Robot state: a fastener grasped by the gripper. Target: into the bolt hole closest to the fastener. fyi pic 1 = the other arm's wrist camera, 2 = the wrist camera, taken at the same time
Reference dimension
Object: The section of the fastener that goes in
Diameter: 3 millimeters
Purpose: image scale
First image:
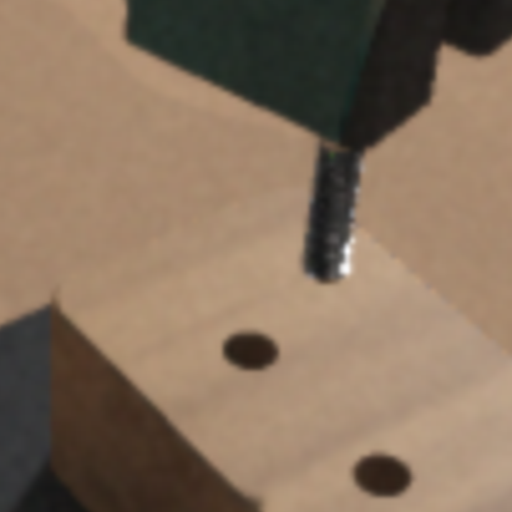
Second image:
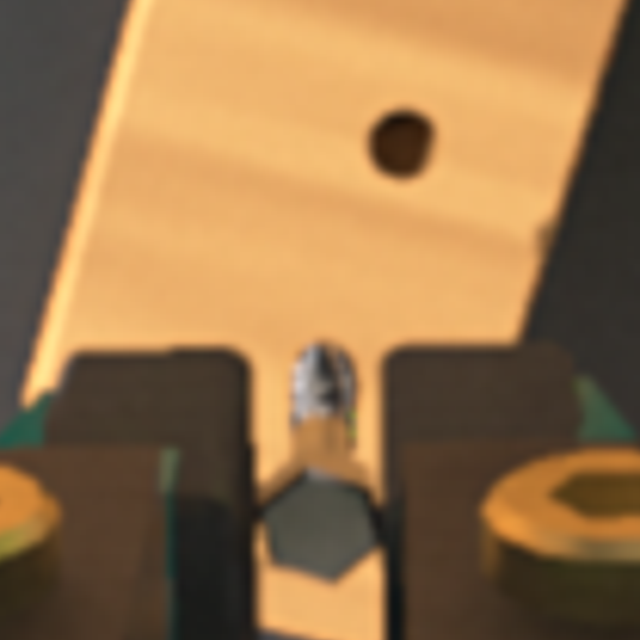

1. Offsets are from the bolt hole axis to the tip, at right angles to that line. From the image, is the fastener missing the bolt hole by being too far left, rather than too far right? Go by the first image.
No

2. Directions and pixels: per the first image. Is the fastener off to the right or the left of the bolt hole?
It's off to the right.

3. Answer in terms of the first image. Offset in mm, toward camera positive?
2.1 mm
